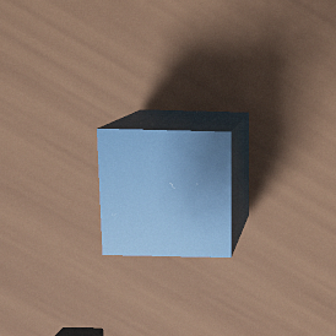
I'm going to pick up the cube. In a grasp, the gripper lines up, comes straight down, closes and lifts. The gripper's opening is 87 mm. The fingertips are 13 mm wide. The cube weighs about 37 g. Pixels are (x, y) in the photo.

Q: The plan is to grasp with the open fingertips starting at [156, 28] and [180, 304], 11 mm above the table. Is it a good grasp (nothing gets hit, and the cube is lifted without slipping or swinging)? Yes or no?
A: Yes
